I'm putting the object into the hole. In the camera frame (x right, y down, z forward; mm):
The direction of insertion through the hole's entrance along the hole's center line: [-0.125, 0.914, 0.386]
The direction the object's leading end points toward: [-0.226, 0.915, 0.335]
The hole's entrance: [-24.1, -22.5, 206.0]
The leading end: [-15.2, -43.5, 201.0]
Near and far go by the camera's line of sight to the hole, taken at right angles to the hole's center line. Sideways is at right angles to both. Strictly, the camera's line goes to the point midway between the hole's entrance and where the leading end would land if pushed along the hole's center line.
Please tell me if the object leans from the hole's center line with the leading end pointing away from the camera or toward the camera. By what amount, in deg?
toward, 2 deg
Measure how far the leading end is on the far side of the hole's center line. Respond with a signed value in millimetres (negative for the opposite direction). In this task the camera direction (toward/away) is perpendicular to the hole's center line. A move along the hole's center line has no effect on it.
3.1
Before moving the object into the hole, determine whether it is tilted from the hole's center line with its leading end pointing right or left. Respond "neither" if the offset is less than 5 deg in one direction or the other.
left
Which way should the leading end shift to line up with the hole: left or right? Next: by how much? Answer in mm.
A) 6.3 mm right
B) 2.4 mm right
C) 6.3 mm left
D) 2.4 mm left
C
